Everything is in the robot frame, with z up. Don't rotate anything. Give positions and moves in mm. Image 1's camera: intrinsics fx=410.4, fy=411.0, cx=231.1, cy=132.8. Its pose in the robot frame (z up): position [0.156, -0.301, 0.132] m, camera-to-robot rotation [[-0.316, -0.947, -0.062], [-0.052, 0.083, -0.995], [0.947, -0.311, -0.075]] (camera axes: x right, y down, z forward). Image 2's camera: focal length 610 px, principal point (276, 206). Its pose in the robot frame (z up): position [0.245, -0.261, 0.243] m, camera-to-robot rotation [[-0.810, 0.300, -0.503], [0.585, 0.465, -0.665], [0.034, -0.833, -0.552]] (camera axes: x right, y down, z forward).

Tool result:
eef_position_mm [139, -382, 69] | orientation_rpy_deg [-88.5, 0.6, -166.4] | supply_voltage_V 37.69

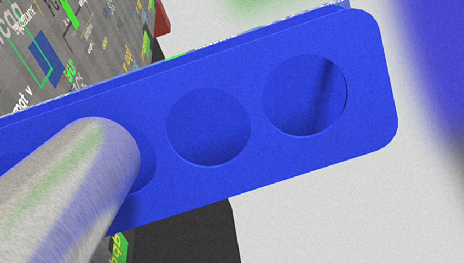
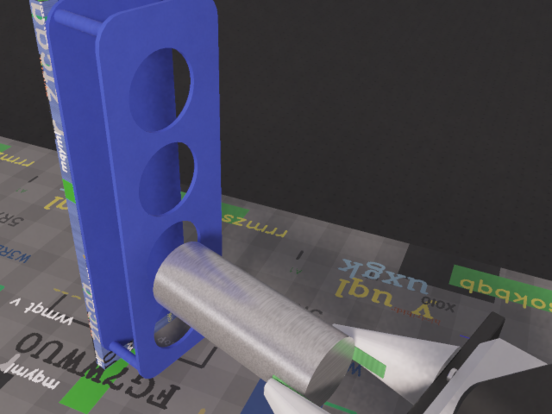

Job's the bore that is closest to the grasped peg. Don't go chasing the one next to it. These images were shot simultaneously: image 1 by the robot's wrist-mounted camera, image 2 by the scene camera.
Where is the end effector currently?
[139, -382, 69]

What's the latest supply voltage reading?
37.69 V

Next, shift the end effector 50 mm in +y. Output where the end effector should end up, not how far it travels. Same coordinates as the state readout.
[139, -332, 69]

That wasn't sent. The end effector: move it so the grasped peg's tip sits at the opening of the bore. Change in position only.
[-3, -12, 1]
